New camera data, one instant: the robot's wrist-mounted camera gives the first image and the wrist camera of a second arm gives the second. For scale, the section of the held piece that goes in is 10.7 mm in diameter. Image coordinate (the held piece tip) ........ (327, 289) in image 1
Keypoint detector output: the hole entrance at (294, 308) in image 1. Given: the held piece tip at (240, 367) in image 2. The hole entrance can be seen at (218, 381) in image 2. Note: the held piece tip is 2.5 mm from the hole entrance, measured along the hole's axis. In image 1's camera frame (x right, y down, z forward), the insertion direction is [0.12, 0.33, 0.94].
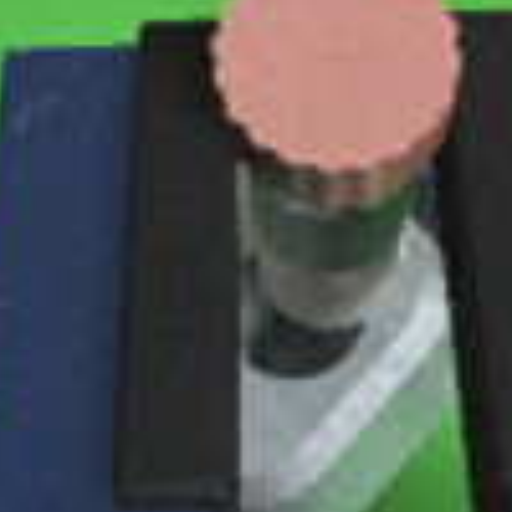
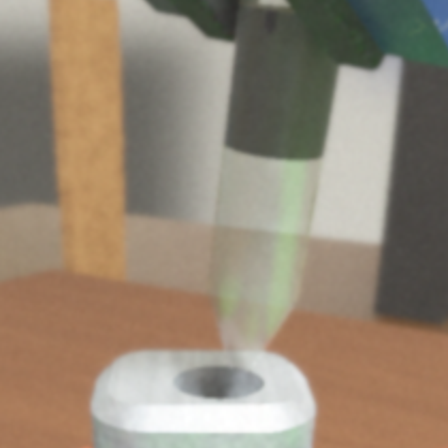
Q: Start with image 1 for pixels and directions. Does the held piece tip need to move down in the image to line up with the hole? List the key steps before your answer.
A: Leading end at (327, 289), hole at (294, 308)
Gap along the axis ≈ 2.5 mm
Pushed straight in, it lands at (331, 296)
Its miss has a component of 10.6 px up in the image
Scale that way ≈ 12.28 px/mm
Offset = 10.6 / 12.28 = 0.9 mm
=> yes

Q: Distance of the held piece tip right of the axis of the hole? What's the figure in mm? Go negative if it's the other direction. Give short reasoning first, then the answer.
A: Leading end at (327, 289), hole at (294, 308)
Gap along the axis ≈ 2.5 mm
Pushed straight in, it lands at (331, 296)
Its miss has a component of 36.7 px right
Scale that way ≈ 12.44 px/mm
Offset = 36.7 / 12.44 = 3.0 mm
=> 3.0

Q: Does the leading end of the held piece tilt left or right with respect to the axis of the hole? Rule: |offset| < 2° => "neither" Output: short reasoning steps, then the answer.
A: Leading end at (327, 289)
50 mm back along its center line: (335, 65)
If it were straight, that would be at (218, 76)
The difference has a component of 116.8 px right
At about 18.2 px/mm, that's 116.8 / 18.2 = 6.4 mm
Its tail end leans asin(6.4 / 50) = 7° that way, so its leading end points left
=> left
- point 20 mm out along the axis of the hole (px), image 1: (256, 244)
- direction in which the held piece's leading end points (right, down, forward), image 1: [-0.01, 0.34, 0.94]
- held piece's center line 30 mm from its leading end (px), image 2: (280, 101)
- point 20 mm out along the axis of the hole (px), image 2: (222, 217)
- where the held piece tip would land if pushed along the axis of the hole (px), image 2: (240, 386)

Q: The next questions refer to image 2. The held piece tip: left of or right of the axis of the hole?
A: right
